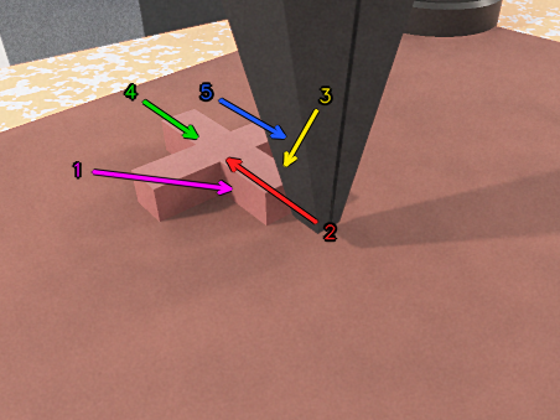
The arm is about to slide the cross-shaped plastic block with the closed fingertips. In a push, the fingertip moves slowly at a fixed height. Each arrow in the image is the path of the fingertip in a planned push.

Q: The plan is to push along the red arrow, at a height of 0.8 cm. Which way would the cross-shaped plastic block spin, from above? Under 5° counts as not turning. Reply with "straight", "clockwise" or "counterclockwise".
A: straight

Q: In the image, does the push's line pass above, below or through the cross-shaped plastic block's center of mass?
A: Through it

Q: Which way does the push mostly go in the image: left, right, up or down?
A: left
